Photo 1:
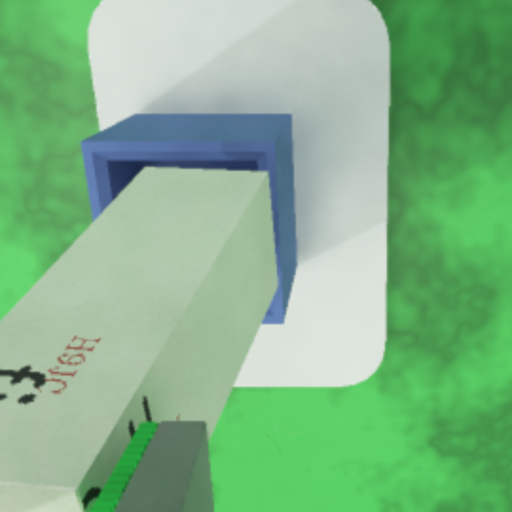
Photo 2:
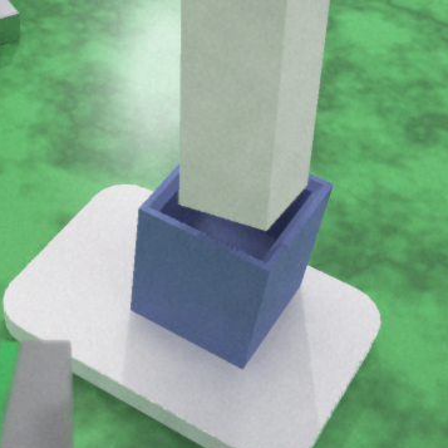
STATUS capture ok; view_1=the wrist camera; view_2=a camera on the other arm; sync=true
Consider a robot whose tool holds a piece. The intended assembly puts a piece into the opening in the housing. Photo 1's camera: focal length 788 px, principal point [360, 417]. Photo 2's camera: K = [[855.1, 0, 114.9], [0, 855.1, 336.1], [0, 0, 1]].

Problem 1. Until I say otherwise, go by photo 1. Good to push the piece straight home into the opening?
Not yet. Tilt the piece's rear end 8° right and 10° up in the image, pivoting on its tip. Shift the piece 7 mm left and 4 mm down in the image. Then slide it straight in.
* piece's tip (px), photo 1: [214, 228]
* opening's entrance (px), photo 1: [187, 237]
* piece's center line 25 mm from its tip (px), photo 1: [171, 294]
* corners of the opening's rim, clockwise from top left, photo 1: [103, 162], [255, 162], [264, 306], [125, 306]
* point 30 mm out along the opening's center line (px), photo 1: [152, 286]
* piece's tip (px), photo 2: [243, 195]
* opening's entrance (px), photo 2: [237, 195]
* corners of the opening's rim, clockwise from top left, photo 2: [215, 142], [314, 186], [262, 255], [159, 205]
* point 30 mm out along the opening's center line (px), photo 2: [258, 98]
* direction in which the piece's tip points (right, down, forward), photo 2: [0.04, 0.75, 0.65]
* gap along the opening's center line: 8 mm
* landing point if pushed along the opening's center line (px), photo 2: [238, 218]
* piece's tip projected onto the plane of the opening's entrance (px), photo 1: [221, 217]
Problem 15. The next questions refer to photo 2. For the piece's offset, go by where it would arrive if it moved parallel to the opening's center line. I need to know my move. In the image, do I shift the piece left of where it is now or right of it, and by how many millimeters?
Left of it, 1 mm
